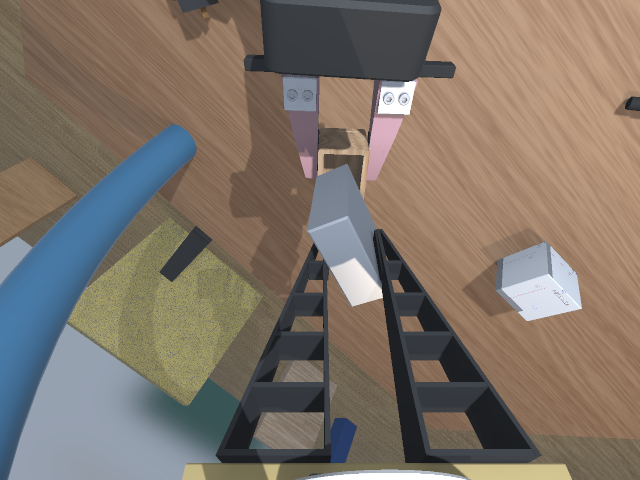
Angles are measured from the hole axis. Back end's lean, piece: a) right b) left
b
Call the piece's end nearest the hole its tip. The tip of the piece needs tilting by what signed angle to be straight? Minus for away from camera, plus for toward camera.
+6°
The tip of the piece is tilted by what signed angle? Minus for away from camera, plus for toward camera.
-6°
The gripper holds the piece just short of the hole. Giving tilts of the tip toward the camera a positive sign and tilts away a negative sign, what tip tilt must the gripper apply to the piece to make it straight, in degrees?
+6°
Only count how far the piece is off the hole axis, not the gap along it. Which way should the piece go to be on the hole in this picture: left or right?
left
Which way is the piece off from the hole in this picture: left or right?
right
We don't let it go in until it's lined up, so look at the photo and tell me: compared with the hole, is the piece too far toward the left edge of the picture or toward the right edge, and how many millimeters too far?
Toward the right edge, 4.6 mm
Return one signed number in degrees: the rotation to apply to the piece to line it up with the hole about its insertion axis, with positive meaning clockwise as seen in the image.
27
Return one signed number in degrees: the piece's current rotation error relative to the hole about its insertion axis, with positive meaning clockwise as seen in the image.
-27
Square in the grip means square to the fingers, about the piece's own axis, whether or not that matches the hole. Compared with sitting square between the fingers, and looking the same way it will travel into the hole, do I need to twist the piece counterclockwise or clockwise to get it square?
clockwise
